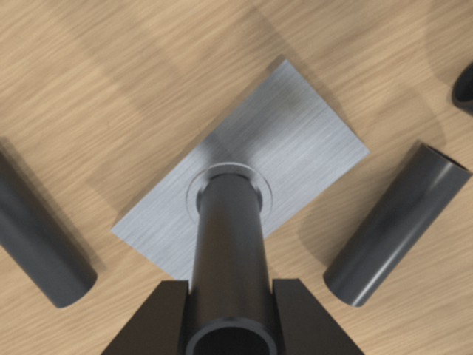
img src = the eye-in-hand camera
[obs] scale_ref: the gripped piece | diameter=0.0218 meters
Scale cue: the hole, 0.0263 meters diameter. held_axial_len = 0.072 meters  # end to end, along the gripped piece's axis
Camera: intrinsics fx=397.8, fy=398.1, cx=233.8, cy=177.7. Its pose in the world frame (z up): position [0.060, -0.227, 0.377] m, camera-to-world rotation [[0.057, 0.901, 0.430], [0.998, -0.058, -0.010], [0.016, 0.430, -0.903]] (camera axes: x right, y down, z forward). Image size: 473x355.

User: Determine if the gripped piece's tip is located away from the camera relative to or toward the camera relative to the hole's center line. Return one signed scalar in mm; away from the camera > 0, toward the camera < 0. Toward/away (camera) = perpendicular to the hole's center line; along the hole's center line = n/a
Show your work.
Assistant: Tip at x=229, y=200, hole at x=229, y=203
Gap along the axis ≈ 1.1 mm
Pushed straight in, it lands at x=229, y=199
Its miss has a component of 4.1 px toward the camera
Scale that way ≈ 2.25 px/mm
Offset = 4.1 / 2.25 = 1.8 mm
Answer: -1.8

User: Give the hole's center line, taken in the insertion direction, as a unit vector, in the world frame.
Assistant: [0.00, 0.00, -1.00]

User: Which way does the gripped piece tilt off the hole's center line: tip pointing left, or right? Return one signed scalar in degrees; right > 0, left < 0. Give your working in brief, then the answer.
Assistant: Tip at x=229, y=200
50 mm back along its center line: x=230, y=288
If it were straight, that would be at x=230, y=288
The difference has a component of 0.1 px right
At about 3.65 px/mm, that's 0.1 / 3.65 = 0.0 mm
Its tail end leans asin(0.0 / 50) = 0° that way
Answer: 0

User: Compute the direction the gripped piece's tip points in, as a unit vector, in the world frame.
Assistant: [0.00, 0.00, -1.00]

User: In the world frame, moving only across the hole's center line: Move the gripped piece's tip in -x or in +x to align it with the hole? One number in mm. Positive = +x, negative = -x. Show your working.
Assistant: Move right ≈ -0.1 mm, along [0.05, 1.00, 0.00]
Move away from the camera ≈ 1.8 mm, along [1.00, -0.05, 0.00]
x: -0.1 × 0.05 + 1.8 × 1.0 = 1.8 mm
Answer: 1.8
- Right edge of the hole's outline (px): x=262, y=202
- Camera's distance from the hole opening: 15.6 cm
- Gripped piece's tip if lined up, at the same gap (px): x=229, y=204
